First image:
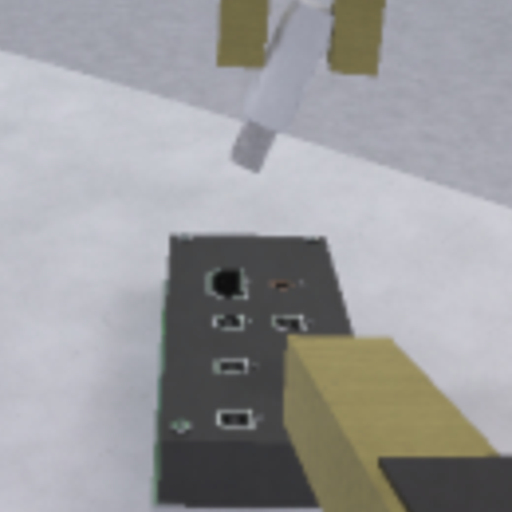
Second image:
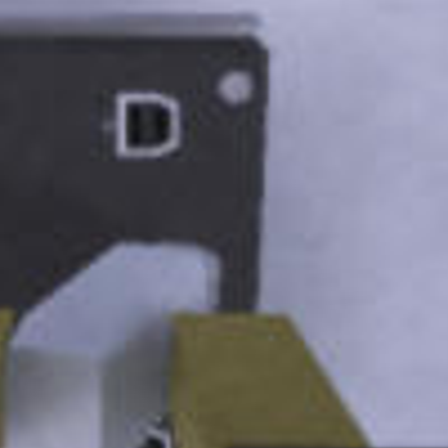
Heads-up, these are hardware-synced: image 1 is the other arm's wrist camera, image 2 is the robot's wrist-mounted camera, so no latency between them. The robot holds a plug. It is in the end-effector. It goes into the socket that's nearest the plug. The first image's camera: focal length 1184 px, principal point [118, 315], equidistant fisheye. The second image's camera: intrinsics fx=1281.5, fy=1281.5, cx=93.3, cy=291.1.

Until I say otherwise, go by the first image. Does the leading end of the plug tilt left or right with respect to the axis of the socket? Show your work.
Leading end at [243, 163]
30 mm back along its center line: [294, 51]
If it were straight, that would be at [246, 40]
The difference has a component of 48.0 px right
At about 4.3 px/mm, that's 48.0 / 4.3 = 11.2 mm
Its rear end leans asin(11.2 / 30) = 22° that way, so its leading end points left
So: left
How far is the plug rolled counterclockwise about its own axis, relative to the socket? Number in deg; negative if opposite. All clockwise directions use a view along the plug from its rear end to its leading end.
-1
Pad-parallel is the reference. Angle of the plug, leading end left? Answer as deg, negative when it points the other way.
+20
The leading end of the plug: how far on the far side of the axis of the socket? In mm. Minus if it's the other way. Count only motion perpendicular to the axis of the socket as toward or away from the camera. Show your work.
The first image: leading end at [243, 163], socket at [234, 418]
The second image: leading end at [188, 277], socket at [148, 124]
Let g be the gap along the axis, d the offset away from the first image's camera, and s the offset to the right in the first image
s ≈ 0.0 mm
In the first image it looks 61.0 mm out along the axis: 0.87 g + 0.49 d = 61.0
In the second image it looks 17.9 mm out along the axis: 0.23 g + 0.91 d - 0.35 s = 17.9
Solving: g = 68.8 mm, d = 2.3 mm
So: +2.3
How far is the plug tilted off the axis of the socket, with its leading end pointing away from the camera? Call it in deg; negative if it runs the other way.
+1
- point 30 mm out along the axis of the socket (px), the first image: [239, 314]
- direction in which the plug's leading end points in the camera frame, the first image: [-0.36, 0.83, 0.44]
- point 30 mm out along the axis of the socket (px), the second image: [163, 170]
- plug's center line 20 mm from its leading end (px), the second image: [132, 332]
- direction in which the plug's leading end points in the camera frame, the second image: [0.34, -0.29, 0.89]
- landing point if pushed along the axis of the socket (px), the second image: [147, 141]
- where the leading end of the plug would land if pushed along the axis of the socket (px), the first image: [235, 413]
